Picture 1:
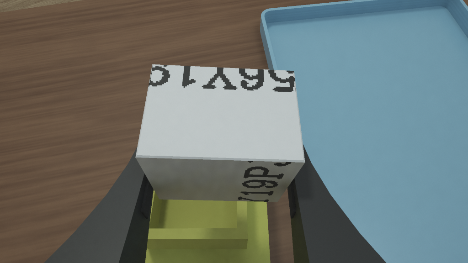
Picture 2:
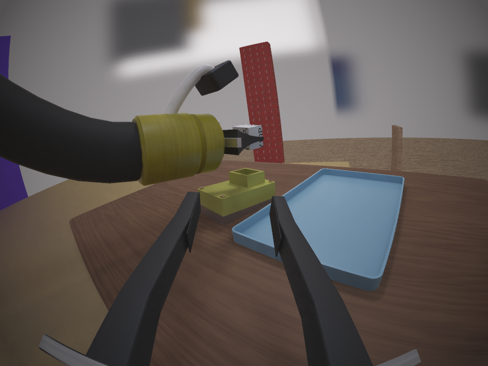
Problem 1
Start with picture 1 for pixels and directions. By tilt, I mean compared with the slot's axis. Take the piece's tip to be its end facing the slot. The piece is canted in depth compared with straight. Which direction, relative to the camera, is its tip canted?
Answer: Away from the camera
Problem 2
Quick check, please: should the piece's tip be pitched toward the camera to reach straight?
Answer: Yes
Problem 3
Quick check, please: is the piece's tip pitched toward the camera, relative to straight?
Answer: No
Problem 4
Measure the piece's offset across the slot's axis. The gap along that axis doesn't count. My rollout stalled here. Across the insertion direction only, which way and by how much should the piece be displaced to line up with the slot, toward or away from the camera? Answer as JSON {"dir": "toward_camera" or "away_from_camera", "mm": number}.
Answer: {"dir": "away_from_camera", "mm": 6.1}
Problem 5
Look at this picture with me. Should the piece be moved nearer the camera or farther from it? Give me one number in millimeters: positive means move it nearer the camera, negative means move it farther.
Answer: -6.1 mm
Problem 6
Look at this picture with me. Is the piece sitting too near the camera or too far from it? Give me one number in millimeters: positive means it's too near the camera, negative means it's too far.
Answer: +6.1 mm
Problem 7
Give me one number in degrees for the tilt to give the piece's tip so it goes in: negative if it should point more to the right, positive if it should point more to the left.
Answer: -3°
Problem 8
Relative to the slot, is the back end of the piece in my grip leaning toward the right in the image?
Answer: Yes
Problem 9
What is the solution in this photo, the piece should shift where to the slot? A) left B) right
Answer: A
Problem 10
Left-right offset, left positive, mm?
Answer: -11.2 mm
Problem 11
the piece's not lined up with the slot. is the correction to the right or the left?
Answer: to the left
